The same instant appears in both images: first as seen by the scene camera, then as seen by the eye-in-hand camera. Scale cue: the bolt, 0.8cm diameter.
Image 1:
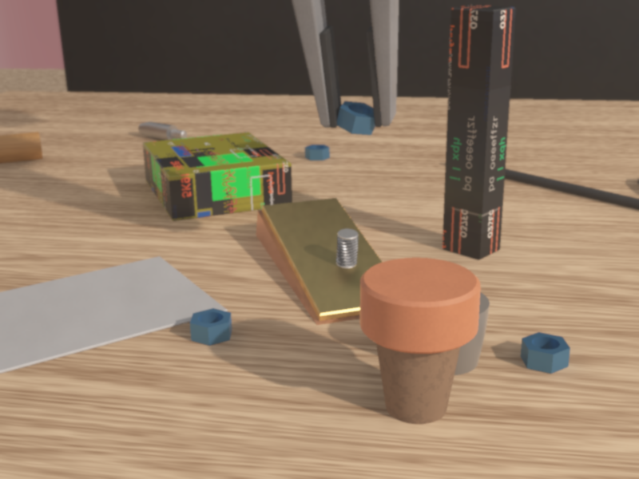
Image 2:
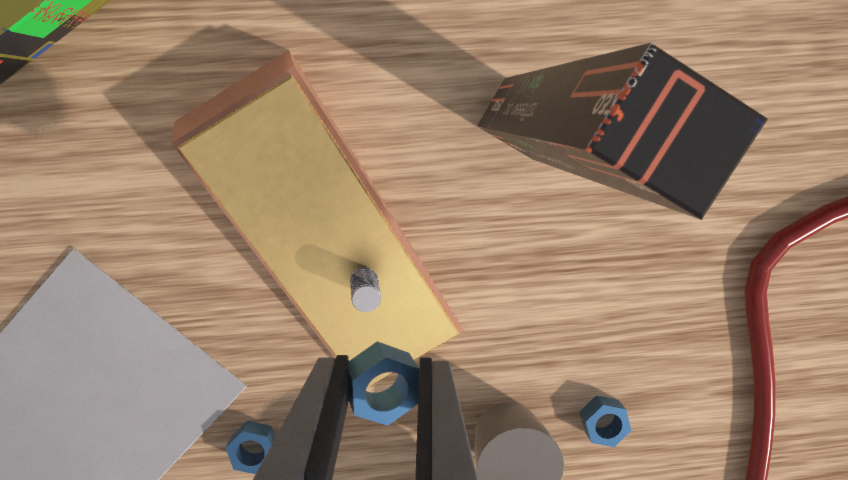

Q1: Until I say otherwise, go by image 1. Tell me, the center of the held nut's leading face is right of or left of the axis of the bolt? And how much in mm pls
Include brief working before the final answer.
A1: Leading end at [355, 127], bolt at [347, 233]
Gap along the axis ≈ 41.2 mm
Pushed straight on, it lands at [350, 230]
Its miss has a component of 2.1 px right
Scale that way ≈ 2.67 px/mm
Offset = 2.1 / 2.67 = 0.8 mm
Final answer: Right, 0.8 mm
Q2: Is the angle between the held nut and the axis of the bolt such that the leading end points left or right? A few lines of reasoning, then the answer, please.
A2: Leading end at [355, 127]
10 mm back along its center line: [362, 100]
If it were straight, that would be at [356, 99]
The difference has a component of 5.2 px right
At about 2.9 px/mm, that's 5.2 / 2.9 = 1.8 mm
Its back end leans asin(1.8 / 10) = 10° that way, so its leading end points left
Final answer: Left
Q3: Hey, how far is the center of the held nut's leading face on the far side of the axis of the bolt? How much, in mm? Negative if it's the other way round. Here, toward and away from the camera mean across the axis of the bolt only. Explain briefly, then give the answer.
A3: Image 1: leading end at [355, 127], bolt at [347, 233]
Image 2: leading end at [377, 373], bolt at [366, 299]
Let g be the gap along the axis, d the offset away from image 1's camera, and s the offset to the right in image 1
s ≈ 0.8 mm
In image 1 it looks 37.5 mm out along the axis: 0.88 g + 0.47 d = 37.5
In image 2 it looks 14.8 mm out along the axis: 0.42 g - 0.9 d - 0.09 s = 14.8
Solving: g = 41.2 mm, d = 2.7 mm
Final answer: 2.7
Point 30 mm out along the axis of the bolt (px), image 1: [351, 159]
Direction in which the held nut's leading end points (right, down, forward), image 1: [-0.21, 0.84, 0.50]
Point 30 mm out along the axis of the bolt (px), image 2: [373, 357]
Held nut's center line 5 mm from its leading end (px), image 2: [384, 387]
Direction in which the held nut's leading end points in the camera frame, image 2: [-0.31, -0.31, 0.90]
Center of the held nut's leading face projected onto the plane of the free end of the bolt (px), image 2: [367, 289]
